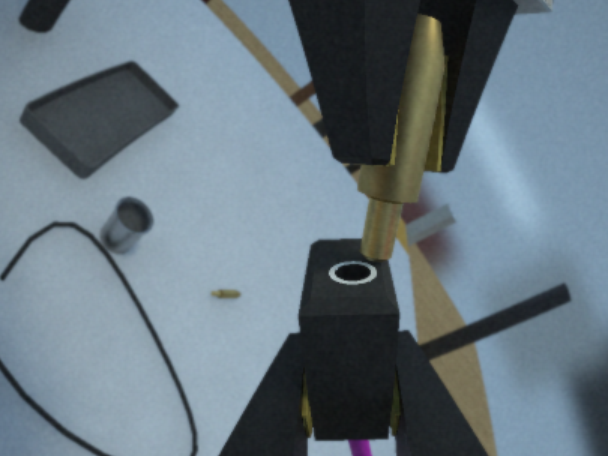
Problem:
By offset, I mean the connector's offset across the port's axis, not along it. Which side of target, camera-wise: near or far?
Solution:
Far.

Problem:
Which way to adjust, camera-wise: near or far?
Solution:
Near.

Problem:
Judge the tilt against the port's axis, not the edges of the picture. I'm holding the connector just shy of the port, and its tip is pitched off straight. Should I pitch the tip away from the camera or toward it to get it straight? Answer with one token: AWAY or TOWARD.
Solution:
AWAY

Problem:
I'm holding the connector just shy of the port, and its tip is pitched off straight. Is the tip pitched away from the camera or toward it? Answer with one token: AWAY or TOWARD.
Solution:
TOWARD

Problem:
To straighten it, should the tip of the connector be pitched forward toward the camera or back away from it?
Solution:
The tip should be pitched back away from the camera.

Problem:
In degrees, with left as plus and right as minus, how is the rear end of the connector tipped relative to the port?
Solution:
-10°

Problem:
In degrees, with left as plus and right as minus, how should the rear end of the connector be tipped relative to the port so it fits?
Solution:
+10°

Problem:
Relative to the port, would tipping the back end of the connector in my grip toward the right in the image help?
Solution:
No

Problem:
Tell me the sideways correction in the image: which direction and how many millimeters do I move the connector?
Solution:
Left, 3.6 mm
